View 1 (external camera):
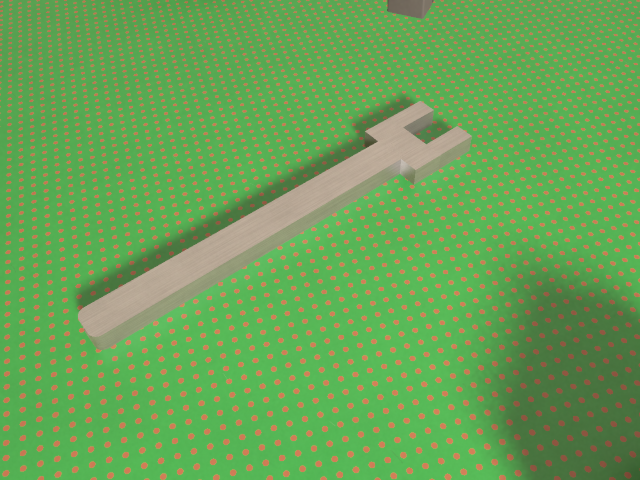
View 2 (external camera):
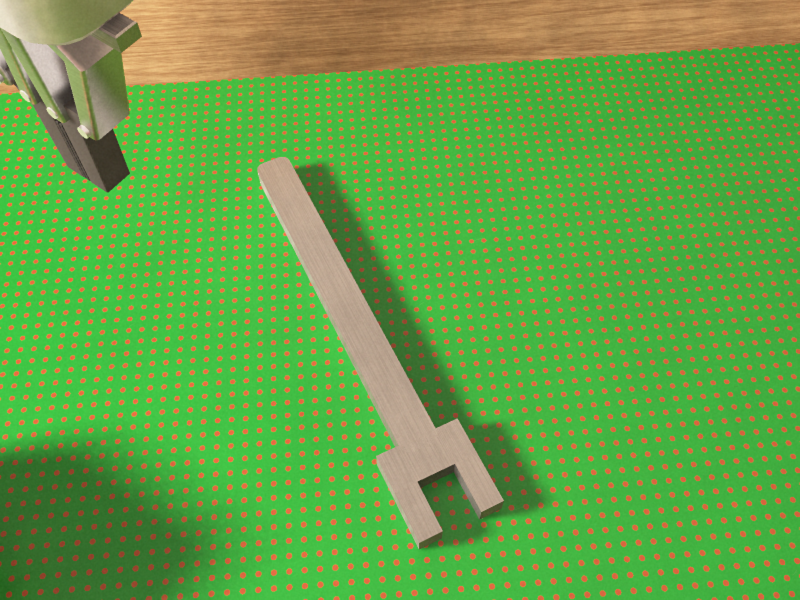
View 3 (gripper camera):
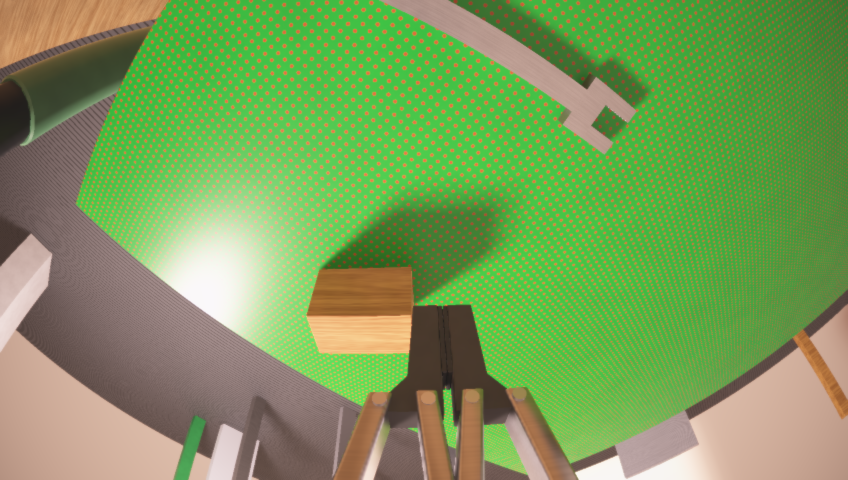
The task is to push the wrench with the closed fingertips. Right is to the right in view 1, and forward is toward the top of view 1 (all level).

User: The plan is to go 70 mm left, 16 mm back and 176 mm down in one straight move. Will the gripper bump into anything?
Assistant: No
